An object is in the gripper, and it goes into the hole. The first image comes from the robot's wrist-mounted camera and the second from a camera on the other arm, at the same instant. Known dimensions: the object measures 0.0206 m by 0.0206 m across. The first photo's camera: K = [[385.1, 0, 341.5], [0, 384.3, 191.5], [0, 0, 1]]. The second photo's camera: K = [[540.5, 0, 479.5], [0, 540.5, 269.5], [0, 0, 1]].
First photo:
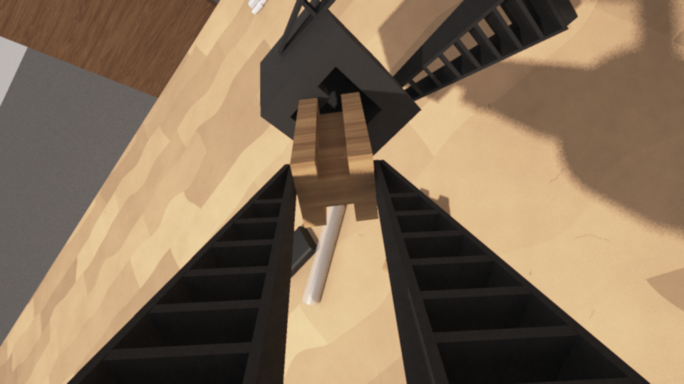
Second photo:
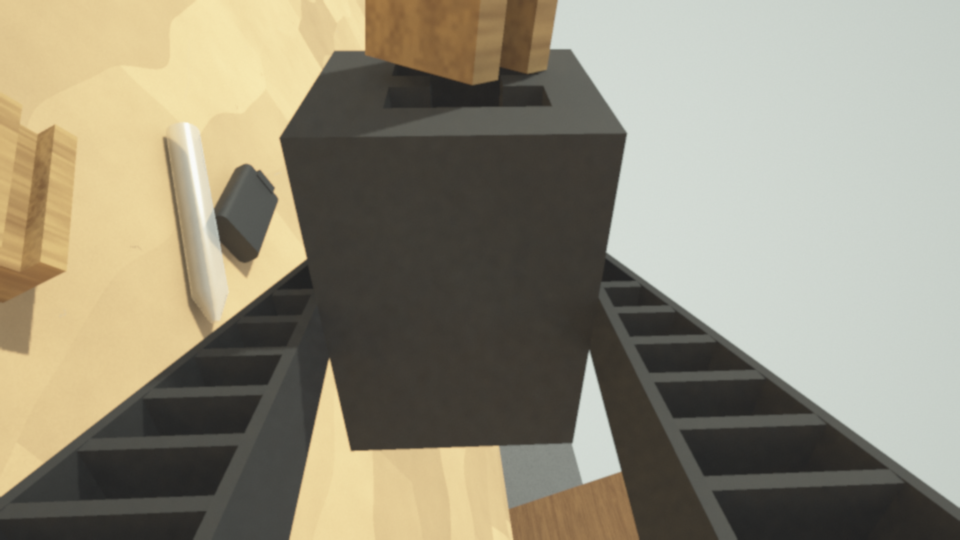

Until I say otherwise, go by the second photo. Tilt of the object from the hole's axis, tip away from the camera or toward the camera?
Toward

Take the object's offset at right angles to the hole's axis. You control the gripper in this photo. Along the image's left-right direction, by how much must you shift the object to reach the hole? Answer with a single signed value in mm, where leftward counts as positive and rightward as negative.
-1.1 mm

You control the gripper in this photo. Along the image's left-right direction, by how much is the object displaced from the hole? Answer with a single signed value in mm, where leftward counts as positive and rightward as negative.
+1.1 mm

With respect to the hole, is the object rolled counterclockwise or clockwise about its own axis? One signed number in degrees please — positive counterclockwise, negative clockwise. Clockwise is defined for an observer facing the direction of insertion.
-39

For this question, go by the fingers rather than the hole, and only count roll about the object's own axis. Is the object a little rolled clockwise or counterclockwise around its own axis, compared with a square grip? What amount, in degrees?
5 deg counterclockwise

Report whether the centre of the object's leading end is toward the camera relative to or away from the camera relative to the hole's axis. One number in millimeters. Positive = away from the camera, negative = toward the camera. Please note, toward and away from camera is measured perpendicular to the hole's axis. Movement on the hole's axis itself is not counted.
3.4

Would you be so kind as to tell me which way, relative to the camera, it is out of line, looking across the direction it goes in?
Away from the camera

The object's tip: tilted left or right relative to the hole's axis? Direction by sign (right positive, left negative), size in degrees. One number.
-6

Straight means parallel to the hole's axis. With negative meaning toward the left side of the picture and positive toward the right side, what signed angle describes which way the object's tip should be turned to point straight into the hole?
+6°
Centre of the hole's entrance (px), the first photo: [336, 113]
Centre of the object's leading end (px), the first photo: [333, 123]
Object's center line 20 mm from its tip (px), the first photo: [334, 150]
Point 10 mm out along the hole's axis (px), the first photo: [341, 125]
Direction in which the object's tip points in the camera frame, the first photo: [-0.04, -0.56, 0.83]
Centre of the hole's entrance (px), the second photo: [466, 80]
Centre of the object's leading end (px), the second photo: [458, 62]
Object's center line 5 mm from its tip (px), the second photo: [461, 28]
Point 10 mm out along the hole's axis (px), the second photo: [465, 10]
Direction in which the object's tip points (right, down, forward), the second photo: [-0.11, 0.85, 0.52]
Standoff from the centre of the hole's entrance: 1.8 mm
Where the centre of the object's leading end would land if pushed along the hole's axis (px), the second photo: [459, 74]
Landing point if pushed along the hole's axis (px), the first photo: [332, 121]

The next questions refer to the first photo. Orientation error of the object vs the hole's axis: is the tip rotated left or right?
Right

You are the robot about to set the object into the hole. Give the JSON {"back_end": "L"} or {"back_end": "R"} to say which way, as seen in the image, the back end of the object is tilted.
{"back_end": "L"}
